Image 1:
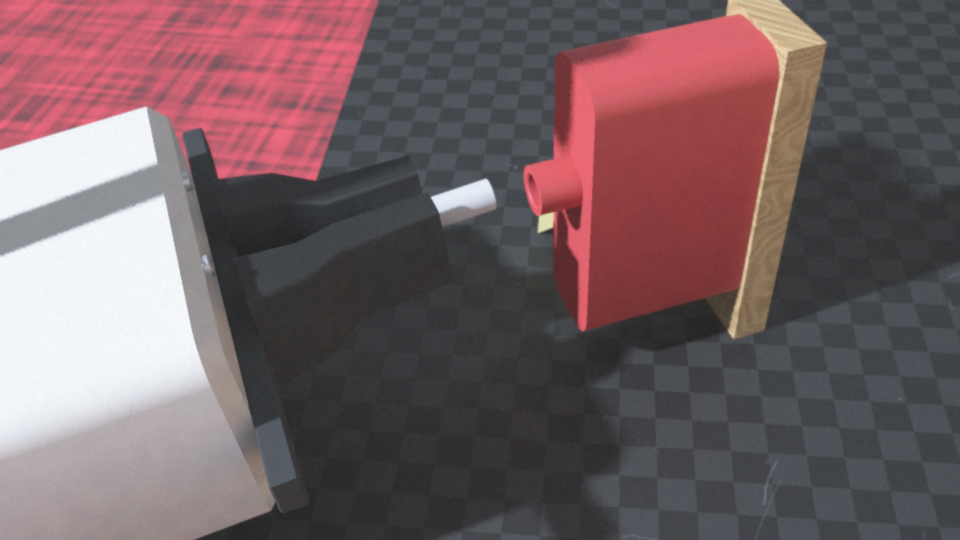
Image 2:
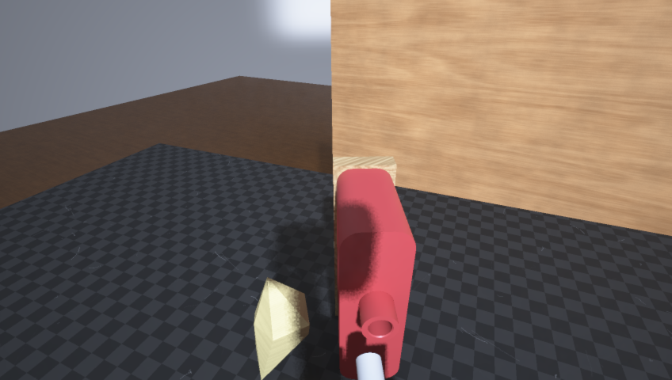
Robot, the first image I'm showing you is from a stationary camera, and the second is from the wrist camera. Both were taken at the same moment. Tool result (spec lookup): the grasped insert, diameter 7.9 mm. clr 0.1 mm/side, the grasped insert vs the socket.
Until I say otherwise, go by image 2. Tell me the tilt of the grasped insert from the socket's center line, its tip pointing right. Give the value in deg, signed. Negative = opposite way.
-1
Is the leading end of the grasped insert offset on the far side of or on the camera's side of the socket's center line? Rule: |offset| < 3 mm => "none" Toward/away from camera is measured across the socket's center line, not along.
none
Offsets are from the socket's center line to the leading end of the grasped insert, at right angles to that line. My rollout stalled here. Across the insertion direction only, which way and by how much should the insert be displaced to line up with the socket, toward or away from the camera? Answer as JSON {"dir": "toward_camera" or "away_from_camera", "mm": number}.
{"dir": "toward_camera", "mm": 1.4}
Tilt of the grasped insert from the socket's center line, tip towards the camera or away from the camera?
Towards
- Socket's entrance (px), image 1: (532, 190)
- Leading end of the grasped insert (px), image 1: (490, 194)
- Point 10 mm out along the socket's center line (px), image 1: (494, 200)
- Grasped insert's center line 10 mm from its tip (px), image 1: (453, 206)
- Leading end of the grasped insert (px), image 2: (368, 359)
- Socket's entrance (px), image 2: (380, 329)
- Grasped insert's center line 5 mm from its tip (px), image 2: (370, 376)
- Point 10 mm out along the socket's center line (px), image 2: (384, 356)
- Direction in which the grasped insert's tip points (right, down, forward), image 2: [-0.06, -0.56, 0.83]
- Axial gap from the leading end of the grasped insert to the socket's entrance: 9.5 mm
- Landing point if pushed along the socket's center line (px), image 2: (365, 333)
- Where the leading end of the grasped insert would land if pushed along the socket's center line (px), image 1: (526, 185)
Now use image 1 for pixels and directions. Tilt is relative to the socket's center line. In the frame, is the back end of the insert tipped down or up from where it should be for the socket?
down
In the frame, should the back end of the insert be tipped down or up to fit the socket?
up
